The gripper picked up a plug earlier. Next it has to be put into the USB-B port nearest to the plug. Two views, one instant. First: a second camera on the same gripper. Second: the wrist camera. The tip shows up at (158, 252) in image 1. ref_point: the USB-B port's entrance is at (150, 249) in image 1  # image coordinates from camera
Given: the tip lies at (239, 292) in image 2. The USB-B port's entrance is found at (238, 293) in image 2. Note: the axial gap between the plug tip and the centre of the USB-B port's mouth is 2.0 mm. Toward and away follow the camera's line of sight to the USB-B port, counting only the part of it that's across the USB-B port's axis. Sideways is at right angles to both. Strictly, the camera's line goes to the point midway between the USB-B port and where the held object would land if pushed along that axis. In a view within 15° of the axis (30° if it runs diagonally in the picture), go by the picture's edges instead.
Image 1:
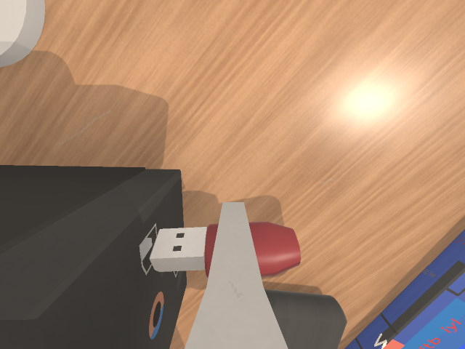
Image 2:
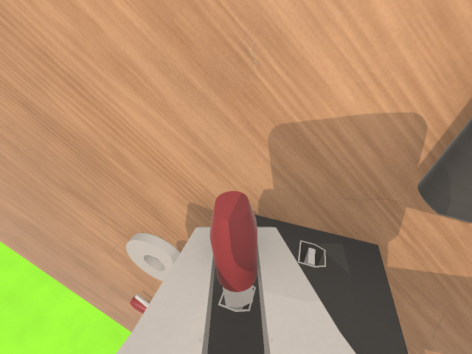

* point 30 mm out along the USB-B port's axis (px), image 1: (274, 251)
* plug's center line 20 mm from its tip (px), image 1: (241, 248)
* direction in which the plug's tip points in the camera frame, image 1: [-1.00, 0.05, 0.00]
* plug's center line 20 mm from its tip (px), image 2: (235, 246)
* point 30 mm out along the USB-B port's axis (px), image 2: (239, 222)
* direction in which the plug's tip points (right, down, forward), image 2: [0.06, 0.84, 0.55]
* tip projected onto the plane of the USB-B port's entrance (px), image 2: (239, 295)
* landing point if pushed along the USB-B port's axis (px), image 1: (149, 252)
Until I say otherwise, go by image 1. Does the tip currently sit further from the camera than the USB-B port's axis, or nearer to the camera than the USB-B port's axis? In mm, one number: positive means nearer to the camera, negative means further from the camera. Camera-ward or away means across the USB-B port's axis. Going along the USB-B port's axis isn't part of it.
0.0
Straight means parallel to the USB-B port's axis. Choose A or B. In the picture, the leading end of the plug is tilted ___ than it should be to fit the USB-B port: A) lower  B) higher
A
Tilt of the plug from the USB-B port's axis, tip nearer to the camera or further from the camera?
further
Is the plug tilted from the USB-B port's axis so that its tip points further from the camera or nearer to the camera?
further
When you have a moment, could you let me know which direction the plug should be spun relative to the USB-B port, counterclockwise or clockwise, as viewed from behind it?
Clockwise
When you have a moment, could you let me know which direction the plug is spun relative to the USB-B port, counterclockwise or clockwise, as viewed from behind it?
Counterclockwise
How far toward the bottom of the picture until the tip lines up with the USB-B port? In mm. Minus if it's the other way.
-0.6
